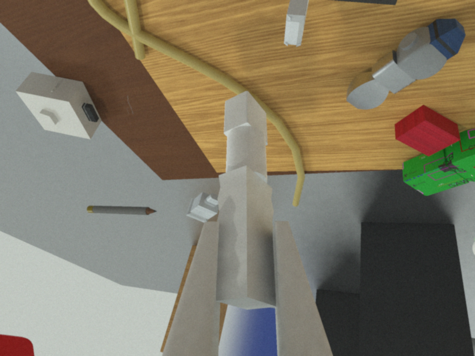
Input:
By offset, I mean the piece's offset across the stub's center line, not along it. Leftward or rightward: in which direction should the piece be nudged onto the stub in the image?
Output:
Rightward
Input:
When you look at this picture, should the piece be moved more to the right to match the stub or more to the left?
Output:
right
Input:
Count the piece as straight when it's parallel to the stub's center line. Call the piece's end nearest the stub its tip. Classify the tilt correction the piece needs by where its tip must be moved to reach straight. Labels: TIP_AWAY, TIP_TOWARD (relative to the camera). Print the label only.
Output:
TIP_TOWARD
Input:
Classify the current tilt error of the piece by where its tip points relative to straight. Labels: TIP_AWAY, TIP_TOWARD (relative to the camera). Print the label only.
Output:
TIP_AWAY
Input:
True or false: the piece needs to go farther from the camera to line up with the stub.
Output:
False
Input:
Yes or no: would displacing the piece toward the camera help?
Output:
Yes
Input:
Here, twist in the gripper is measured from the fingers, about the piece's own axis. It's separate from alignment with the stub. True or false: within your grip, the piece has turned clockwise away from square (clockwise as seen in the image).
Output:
False
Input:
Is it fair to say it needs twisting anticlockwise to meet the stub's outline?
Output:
No
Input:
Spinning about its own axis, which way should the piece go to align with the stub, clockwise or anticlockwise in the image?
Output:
It should go clockwise.
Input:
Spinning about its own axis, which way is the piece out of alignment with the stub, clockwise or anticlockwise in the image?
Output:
It's out anticlockwise.
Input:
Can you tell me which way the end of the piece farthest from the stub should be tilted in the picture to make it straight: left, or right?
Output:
Left
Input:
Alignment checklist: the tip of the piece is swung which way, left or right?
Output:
left
